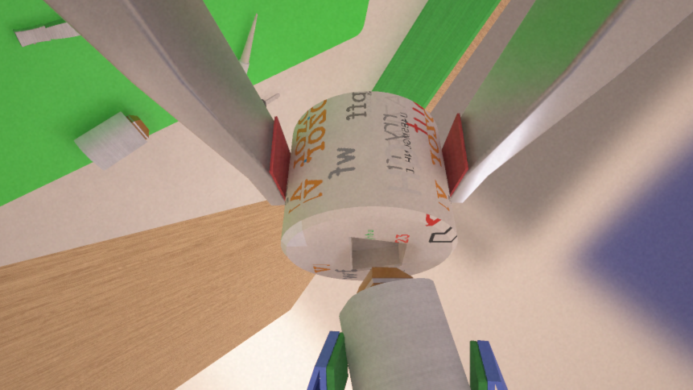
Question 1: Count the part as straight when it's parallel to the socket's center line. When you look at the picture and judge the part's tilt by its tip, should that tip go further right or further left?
The tip should go further right.
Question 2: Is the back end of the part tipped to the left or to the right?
right
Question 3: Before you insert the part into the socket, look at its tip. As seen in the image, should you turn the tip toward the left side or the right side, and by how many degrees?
The right side, 11.8 degrees
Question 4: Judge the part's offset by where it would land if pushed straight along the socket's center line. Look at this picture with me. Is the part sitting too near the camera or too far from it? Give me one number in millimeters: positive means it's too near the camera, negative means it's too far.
+6.4 mm
